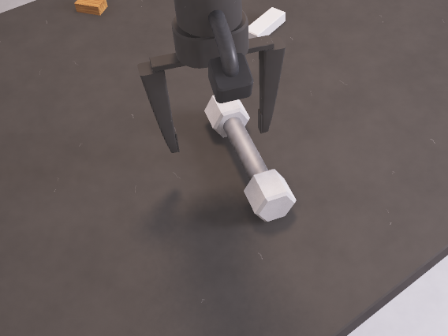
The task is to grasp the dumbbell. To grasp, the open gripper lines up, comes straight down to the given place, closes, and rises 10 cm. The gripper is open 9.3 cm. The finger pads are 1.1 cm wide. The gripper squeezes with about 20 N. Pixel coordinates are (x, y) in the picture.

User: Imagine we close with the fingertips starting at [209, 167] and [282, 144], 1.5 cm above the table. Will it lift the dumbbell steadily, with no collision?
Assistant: Yes.
